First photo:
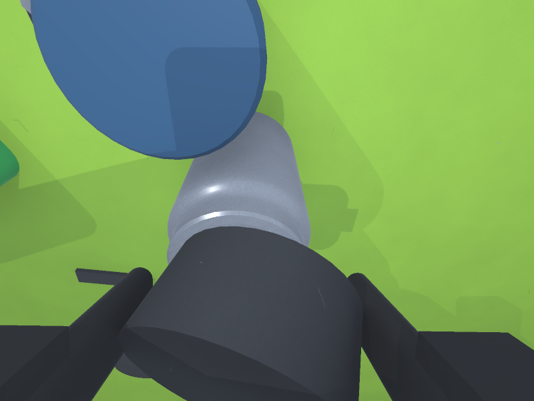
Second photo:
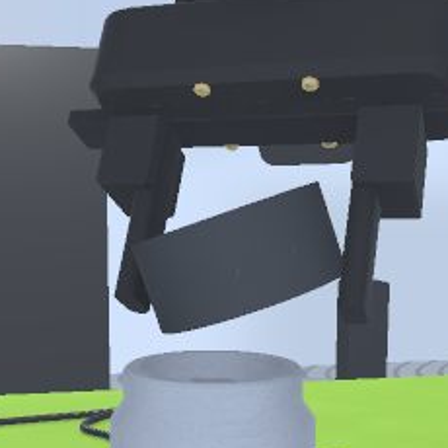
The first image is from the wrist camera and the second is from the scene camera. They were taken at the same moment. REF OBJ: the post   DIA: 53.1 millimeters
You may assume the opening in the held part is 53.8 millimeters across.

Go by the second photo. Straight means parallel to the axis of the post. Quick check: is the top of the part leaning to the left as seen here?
Yes.
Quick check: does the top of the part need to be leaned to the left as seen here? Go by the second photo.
No.
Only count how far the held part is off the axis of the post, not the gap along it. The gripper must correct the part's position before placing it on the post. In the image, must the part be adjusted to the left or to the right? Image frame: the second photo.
To the left
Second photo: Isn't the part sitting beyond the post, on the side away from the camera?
Yes
